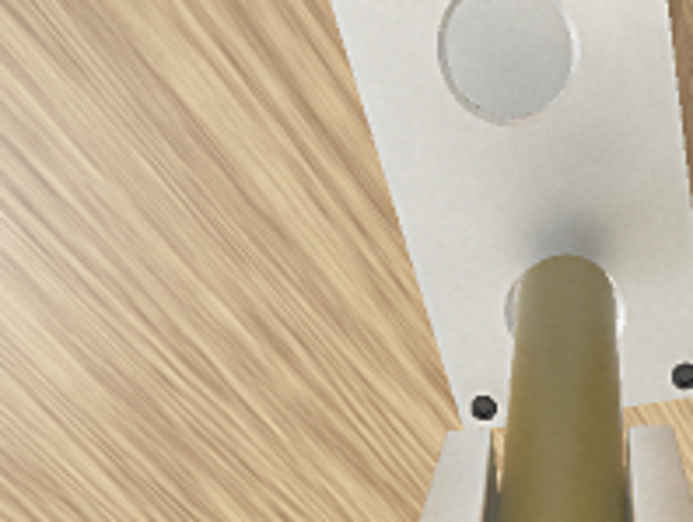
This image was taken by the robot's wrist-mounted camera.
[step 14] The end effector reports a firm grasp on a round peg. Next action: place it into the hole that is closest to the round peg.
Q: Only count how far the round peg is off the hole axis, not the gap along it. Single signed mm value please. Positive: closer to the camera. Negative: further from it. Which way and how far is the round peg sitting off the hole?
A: 8.0
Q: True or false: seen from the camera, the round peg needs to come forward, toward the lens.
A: False
